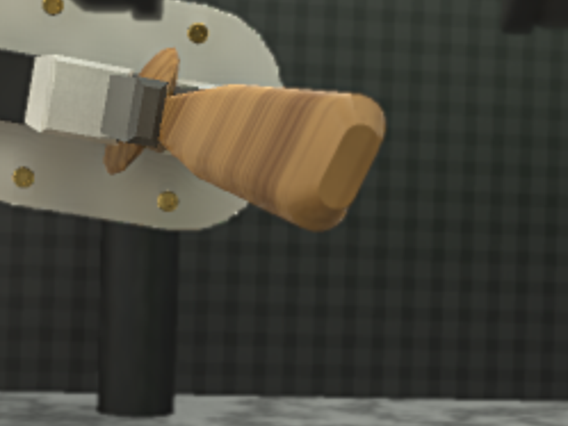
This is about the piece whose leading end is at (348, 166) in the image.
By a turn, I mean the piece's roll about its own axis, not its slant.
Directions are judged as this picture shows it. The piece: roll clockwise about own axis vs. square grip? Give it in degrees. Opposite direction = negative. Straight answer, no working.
16
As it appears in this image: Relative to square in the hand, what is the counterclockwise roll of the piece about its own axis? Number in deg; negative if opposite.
-16
